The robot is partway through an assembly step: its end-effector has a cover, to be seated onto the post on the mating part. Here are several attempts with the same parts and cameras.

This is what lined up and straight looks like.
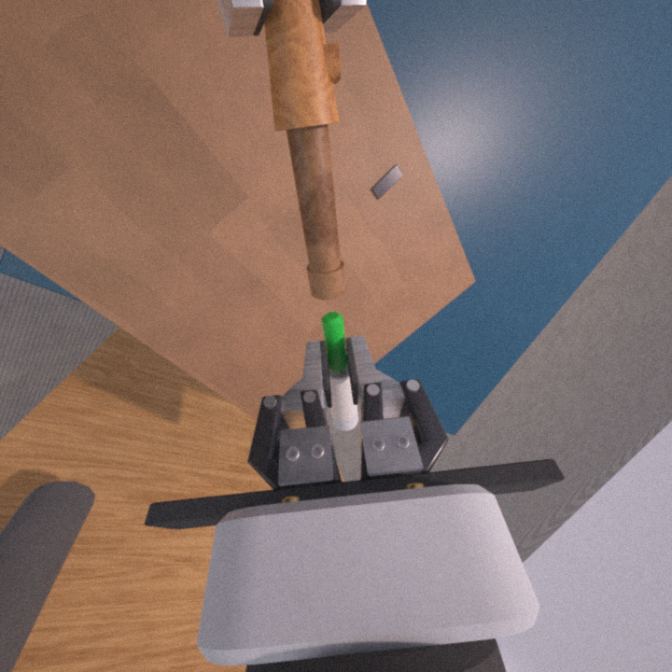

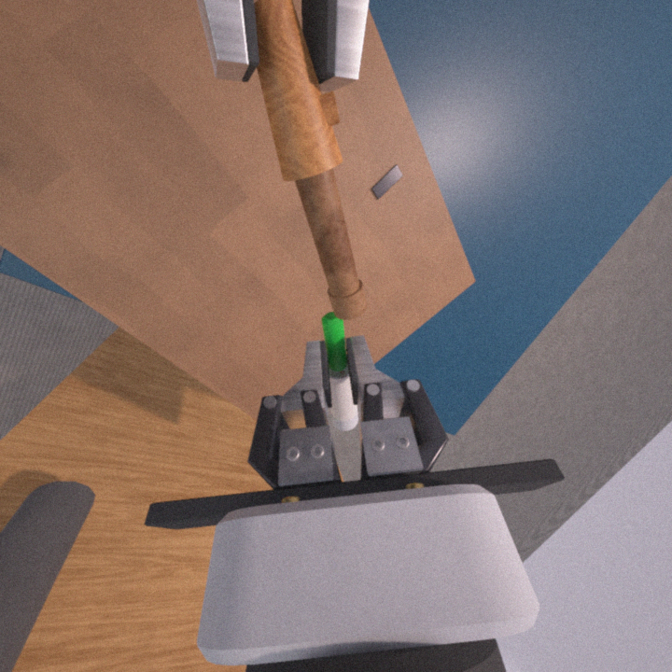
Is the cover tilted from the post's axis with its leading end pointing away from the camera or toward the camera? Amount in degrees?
away, 4 deg

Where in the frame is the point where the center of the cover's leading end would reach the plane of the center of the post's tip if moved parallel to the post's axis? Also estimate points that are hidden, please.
(351, 314)

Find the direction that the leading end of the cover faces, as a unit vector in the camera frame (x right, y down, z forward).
[0.26, 0.72, 0.64]

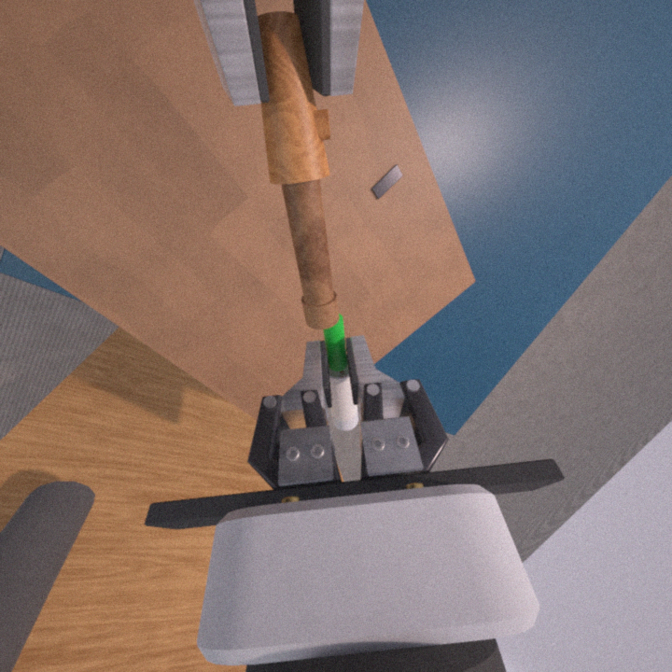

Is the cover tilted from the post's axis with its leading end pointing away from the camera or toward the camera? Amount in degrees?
0 deg

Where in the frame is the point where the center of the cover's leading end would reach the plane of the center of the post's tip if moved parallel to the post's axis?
(322, 319)

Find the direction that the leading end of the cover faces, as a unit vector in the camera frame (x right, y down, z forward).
[0.11, 0.79, 0.61]

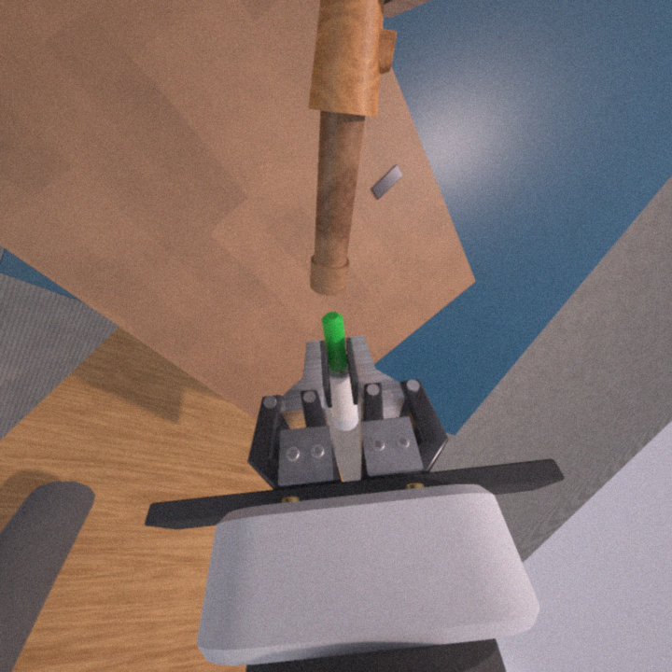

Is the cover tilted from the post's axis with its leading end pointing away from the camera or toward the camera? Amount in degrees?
away, 3 deg

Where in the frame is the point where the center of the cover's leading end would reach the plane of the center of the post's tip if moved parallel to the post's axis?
(332, 317)

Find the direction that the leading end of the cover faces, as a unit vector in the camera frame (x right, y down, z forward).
[-0.09, 0.76, 0.64]

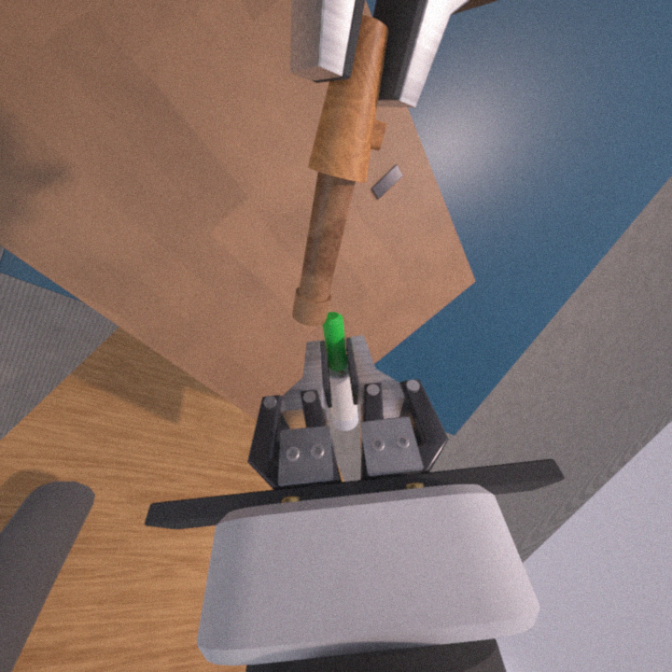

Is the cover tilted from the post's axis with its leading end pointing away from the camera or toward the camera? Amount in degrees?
0 deg

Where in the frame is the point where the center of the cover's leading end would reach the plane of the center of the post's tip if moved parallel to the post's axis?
(309, 321)

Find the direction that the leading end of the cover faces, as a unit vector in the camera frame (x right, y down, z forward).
[-0.22, 0.80, 0.56]

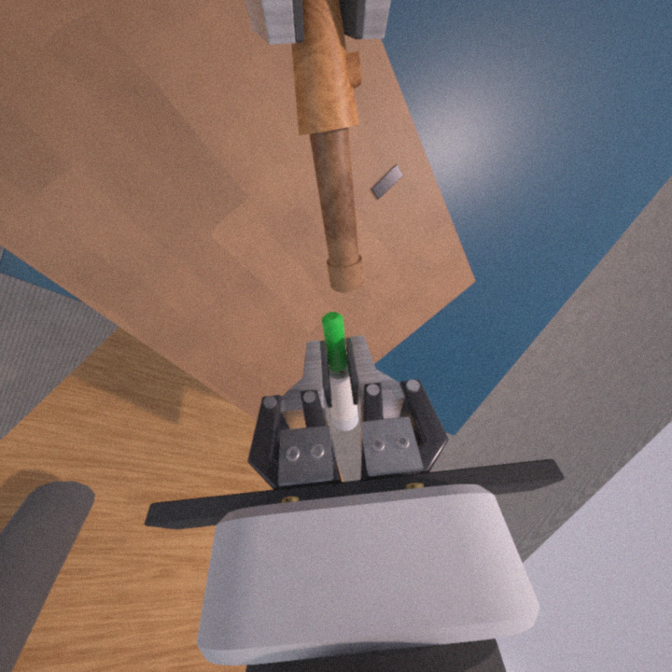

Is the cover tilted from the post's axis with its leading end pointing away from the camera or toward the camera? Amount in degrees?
away, 1 deg

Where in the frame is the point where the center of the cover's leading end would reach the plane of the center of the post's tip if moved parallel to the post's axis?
(348, 305)

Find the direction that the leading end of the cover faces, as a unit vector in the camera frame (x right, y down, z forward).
[0.14, 0.78, 0.62]

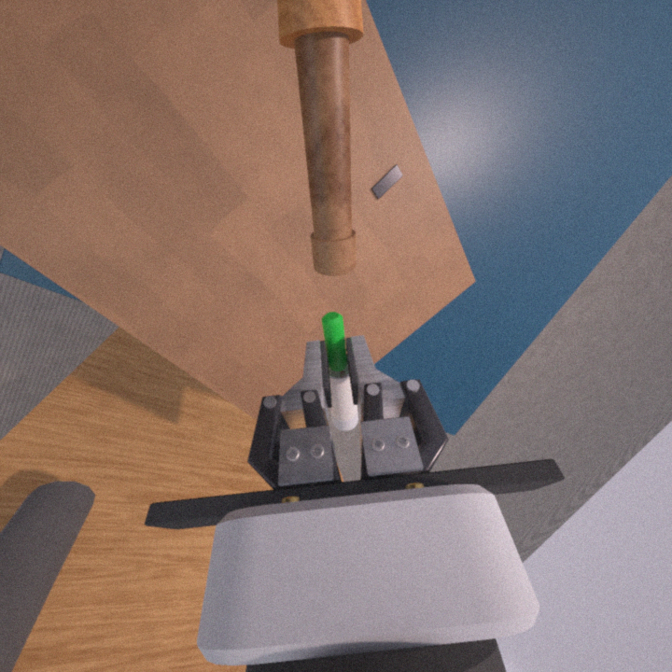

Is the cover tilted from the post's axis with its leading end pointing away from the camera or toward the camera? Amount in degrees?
0 deg

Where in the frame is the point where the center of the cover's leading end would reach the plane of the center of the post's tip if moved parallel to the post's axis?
(341, 328)

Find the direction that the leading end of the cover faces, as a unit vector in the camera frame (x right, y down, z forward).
[0.06, 0.79, 0.61]

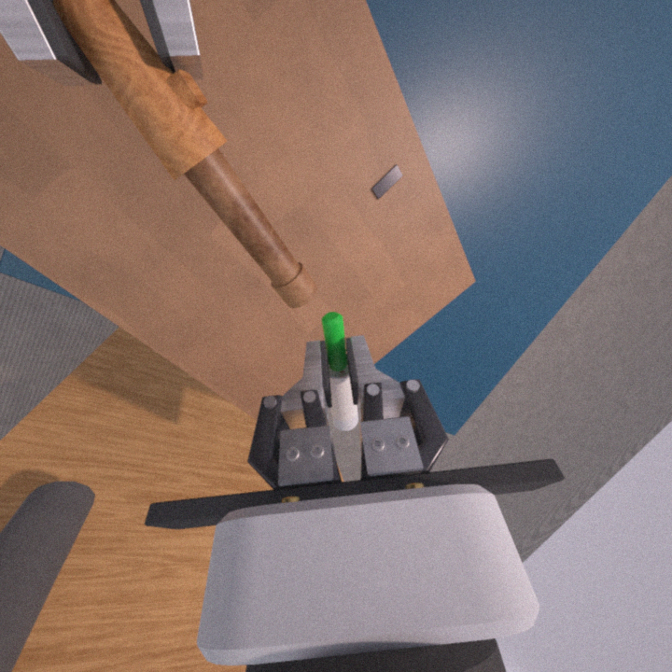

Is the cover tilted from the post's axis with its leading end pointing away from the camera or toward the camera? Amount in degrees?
away, 5 deg

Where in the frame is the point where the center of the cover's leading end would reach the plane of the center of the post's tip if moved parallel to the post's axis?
(307, 319)

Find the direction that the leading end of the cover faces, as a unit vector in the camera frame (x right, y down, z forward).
[0.46, 0.62, 0.64]
